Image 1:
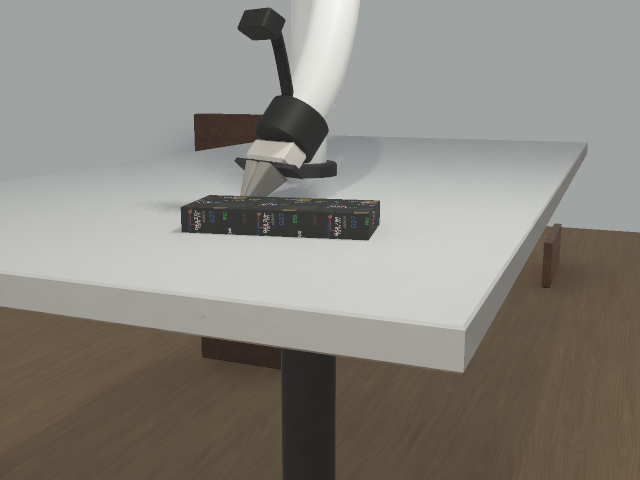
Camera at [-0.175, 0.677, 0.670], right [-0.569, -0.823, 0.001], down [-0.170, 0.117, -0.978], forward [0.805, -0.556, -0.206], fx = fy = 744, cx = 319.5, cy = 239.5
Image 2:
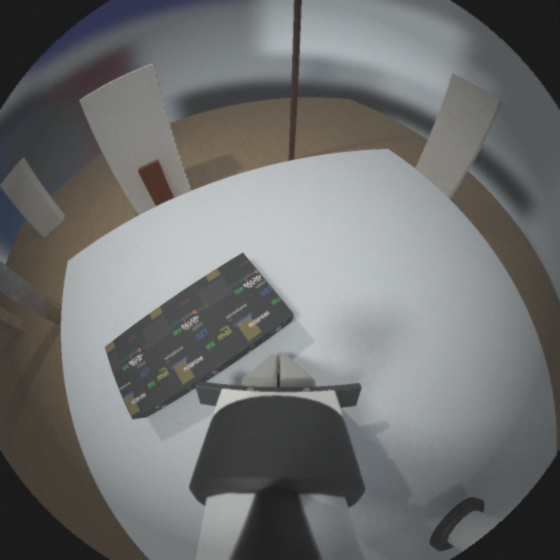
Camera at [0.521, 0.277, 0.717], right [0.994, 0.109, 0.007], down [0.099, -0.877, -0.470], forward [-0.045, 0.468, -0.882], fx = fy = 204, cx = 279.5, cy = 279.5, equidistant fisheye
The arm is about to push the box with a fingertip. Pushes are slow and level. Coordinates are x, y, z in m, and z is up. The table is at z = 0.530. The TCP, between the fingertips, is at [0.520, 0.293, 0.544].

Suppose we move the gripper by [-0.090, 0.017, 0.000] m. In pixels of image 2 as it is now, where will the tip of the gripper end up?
[184, 326]

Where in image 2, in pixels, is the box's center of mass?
[188, 339]

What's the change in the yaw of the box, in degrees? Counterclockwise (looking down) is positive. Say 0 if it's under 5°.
19
